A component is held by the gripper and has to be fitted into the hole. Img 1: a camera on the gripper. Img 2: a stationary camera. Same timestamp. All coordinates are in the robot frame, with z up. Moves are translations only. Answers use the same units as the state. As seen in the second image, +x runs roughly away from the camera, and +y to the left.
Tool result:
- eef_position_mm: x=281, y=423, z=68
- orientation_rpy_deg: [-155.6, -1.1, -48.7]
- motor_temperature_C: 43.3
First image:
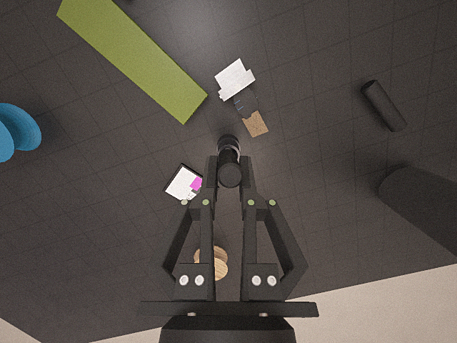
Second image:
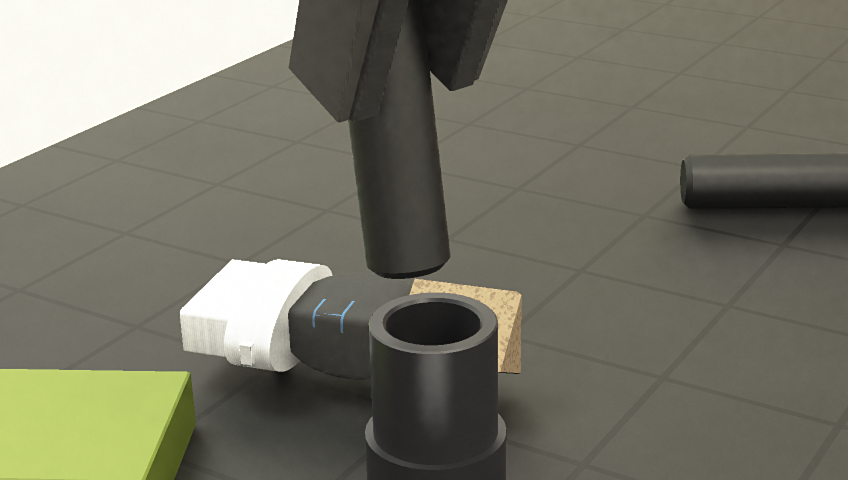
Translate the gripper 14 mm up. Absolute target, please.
x=281, y=423, z=82
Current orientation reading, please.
[-155.6, -1.1, -48.7]
